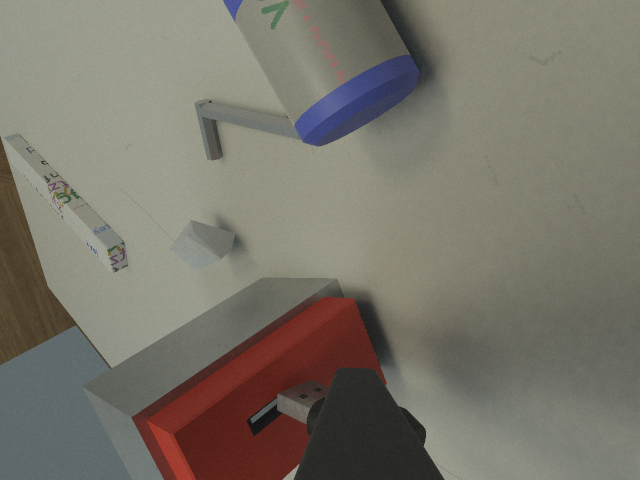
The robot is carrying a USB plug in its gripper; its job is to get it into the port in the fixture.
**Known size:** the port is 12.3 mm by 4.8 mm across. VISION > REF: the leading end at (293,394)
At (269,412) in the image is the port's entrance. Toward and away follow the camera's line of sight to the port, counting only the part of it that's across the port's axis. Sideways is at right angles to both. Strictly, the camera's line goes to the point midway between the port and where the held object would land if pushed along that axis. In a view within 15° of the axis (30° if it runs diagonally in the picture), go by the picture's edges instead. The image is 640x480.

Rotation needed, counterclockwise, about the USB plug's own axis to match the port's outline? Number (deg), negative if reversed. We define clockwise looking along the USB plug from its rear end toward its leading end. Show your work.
Across its leading end, its midline runs from (293,402) to (294,385)
Matched to the port, that would run from (295,401) to (291,387)
So it's rolled about 20° clockwise
Answer: +20
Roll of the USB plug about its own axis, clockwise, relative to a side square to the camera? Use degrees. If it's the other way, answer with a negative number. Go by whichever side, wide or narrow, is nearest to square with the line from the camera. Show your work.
Across its leading end, its midline runs from (293,402) to (294,385)
Square to the camera, that would run from (290,402) to (297,385)
So it's rolled about 33° counterclockwise
Answer: -33
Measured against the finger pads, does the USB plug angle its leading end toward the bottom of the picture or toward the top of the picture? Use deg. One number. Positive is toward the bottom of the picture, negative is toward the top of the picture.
0
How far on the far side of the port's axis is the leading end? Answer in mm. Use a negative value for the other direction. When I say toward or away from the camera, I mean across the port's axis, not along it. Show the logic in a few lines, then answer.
Leading end at (293,394), port at (269,412)
Gap along the axis ≈ 1.5 mm
Pushed straight in, it lands at (290,393)
Its miss has a component of 13.4 px to the far side
Scale that way ≈ 3.24 px/mm
Offset = 13.4 / 3.24 = 4.1 mm
Answer: +4.1
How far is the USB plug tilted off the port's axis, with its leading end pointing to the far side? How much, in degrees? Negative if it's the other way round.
-14
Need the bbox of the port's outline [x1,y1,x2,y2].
[246, 390, 291, 436]
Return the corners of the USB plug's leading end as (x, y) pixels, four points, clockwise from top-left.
(276,393), (310,378), (309,395), (276,410)
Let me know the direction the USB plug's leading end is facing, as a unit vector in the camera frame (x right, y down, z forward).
[-0.75, -0.14, 0.65]
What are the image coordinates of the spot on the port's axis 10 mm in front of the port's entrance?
(293,421)
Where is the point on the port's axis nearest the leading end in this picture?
(273,414)
